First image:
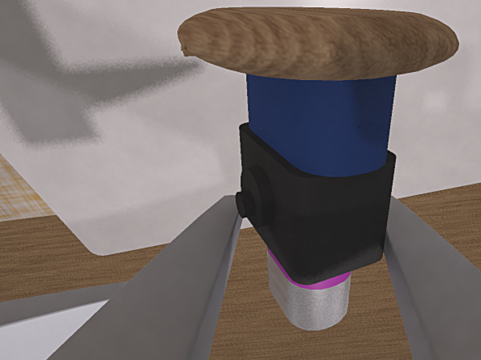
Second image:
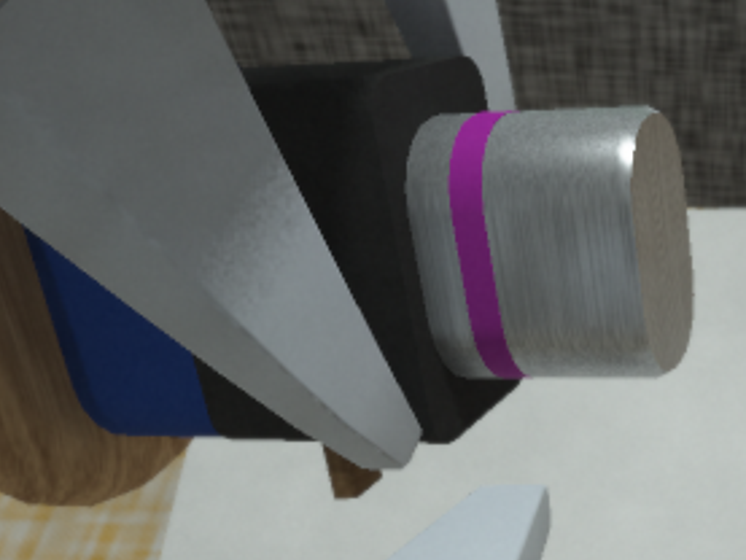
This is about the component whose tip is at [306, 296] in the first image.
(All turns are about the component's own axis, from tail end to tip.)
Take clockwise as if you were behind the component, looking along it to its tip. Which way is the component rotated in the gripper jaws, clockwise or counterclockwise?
Counterclockwise
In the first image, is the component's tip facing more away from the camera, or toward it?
Away
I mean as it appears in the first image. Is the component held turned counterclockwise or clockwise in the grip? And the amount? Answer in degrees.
28° counterclockwise
